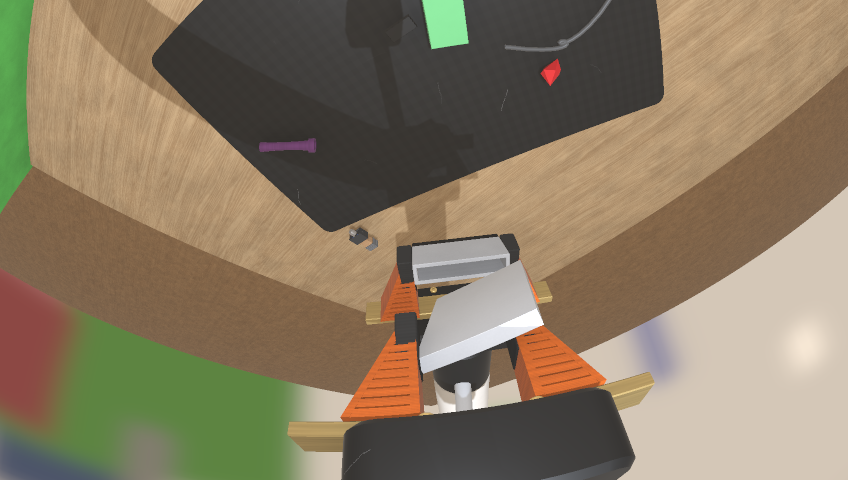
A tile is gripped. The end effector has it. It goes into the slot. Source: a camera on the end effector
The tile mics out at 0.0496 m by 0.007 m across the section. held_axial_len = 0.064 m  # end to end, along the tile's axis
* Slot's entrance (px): (462, 269)
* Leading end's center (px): (480, 285)
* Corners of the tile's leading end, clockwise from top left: (436, 298), (520, 259), (525, 271), (442, 309)
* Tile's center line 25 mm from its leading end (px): (479, 303)
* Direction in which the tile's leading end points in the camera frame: [0.17, -0.21, 0.96]
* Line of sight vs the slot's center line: 28°
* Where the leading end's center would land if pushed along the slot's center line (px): (476, 273)
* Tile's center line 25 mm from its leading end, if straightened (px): (490, 311)

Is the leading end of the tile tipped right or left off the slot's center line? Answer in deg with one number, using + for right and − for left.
8

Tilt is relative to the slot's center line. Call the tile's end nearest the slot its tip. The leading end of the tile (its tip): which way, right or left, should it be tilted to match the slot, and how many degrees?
Left, 8°

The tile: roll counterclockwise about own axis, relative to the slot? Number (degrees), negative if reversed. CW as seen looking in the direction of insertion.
23

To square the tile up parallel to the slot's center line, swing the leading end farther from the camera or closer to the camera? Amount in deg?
13° closer

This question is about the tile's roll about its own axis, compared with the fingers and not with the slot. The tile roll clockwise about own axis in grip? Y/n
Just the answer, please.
No

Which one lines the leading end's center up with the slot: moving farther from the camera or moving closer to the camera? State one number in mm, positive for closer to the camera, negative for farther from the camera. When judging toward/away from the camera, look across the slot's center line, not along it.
5.2

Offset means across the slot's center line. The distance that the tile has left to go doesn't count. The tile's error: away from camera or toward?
Away from the camera.
